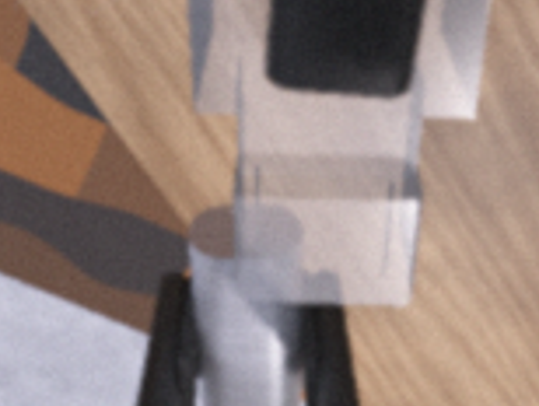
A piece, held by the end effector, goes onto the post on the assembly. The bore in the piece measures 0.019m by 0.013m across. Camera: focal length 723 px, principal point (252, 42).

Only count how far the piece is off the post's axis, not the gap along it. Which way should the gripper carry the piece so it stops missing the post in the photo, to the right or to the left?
It should carry it to the left.
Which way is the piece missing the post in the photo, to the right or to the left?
It's missing it to the right.
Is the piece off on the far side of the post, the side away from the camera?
No
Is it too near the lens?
Yes
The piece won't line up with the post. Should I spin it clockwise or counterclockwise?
Spin it 3.0° counterclockwise.
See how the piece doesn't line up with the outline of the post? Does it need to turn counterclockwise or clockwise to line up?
counterclockwise
